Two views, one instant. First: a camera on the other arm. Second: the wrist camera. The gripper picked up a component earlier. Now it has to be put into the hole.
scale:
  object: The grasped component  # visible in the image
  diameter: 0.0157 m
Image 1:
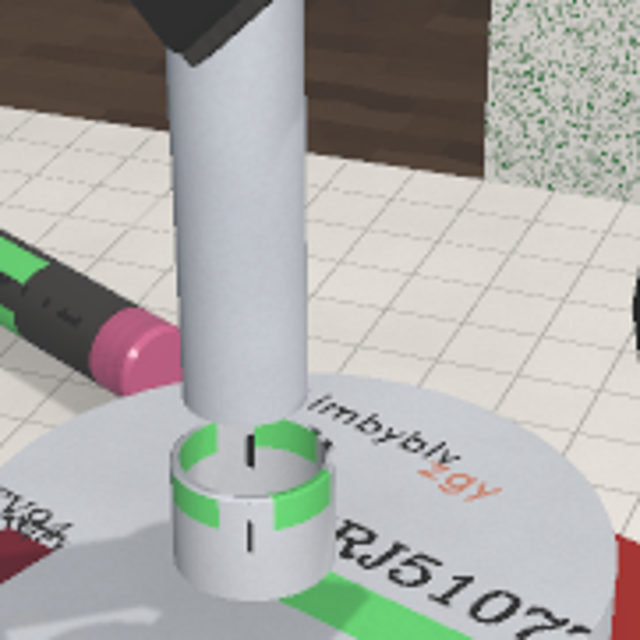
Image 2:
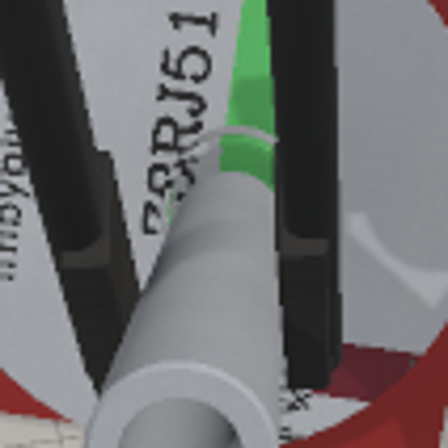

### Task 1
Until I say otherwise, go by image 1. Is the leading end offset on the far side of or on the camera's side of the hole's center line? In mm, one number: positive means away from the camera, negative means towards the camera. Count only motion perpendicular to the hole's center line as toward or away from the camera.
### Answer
0.4

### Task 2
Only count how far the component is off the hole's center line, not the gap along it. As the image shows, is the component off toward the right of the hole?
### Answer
No

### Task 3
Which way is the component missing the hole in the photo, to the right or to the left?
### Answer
It's missing it to the left.
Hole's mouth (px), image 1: (252, 454)
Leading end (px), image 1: (245, 393)
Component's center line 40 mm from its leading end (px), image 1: (236, 90)
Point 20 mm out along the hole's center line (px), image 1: (249, 314)
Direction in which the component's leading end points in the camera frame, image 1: [0.04, 0.83, 0.56]
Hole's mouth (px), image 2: (232, 211)
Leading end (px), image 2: (230, 227)
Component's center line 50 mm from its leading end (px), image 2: (212, 310)
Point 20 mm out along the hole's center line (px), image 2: (226, 236)
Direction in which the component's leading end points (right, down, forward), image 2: [0.04, -0.31, 0.95]
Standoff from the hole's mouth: 8.7 mm
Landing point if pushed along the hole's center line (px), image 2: (232, 217)
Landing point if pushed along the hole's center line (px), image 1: (246, 452)

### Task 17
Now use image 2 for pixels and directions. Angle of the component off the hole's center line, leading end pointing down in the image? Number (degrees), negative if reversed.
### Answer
0
